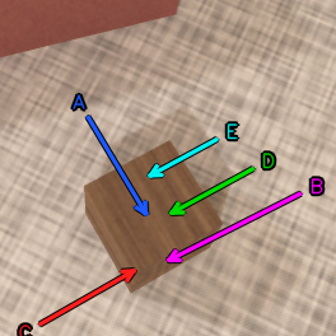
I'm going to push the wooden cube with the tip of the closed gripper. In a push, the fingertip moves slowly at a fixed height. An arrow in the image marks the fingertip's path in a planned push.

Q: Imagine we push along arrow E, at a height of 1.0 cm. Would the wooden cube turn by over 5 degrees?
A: Yes.

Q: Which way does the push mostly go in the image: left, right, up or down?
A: left

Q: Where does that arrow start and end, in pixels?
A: From [216, 139] to [150, 175]
